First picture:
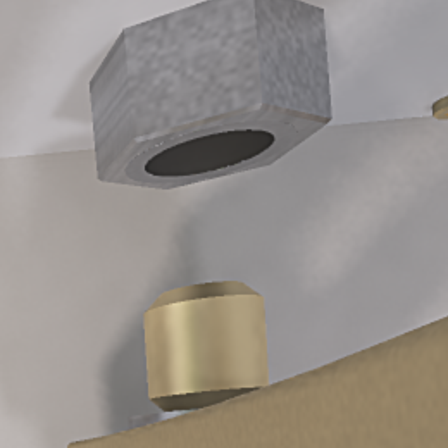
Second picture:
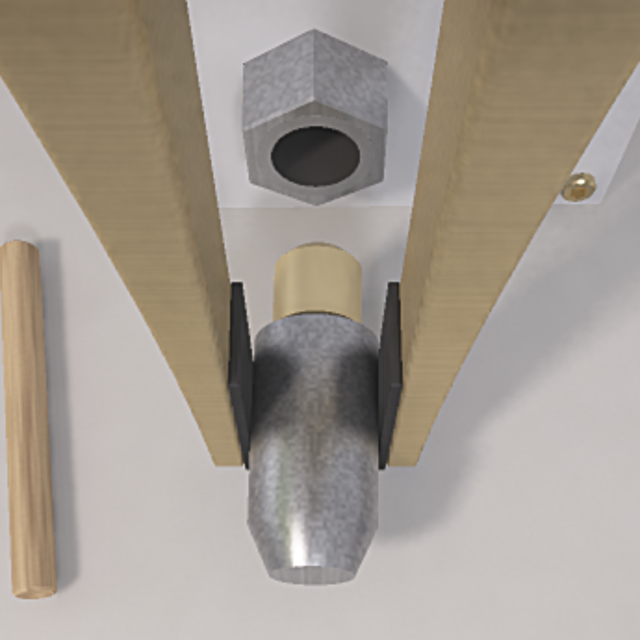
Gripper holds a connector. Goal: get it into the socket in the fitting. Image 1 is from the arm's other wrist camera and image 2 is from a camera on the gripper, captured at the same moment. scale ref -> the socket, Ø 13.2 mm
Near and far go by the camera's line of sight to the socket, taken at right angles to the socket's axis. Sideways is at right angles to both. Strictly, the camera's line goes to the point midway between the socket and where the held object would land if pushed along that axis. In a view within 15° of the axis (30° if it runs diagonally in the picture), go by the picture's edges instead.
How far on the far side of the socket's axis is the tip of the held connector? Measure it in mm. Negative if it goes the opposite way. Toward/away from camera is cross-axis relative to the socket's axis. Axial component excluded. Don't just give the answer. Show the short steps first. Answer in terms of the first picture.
The first picture: leading end at (201, 290), socket at (207, 154)
The second picture: leading end at (318, 259), socket at (315, 157)
Let g be the gap along the axis, d the offset away from the first picture's camera, and s the offset to the right in the first picture
s ≈ -1.9 mm
In the first picture it looks 14.6 mm out along the axis: 0.96 g + 0.29 d = 14.6
In the second picture it looks 0.4 mm across the axis (right is positive): 0.44 d + 0.9 s = 0.4
Solving: g = 13.8 mm, d = 4.8 mm
Answer: 4.8
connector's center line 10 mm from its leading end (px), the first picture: (206, 376)
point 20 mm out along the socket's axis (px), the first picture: (223, 336)
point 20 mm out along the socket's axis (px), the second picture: (315, 277)
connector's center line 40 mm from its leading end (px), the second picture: (312, 518)
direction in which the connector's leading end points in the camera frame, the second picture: [0.02, -0.96, 0.26]
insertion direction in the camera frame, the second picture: [0.00, -0.96, 0.27]
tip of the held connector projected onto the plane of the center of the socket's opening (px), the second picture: (318, 180)
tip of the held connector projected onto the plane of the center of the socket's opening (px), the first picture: (191, 170)
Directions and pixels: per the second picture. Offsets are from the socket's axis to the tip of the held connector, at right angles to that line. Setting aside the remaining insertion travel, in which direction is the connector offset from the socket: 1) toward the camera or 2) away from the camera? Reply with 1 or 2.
2
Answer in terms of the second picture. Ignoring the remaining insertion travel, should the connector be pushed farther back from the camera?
No.
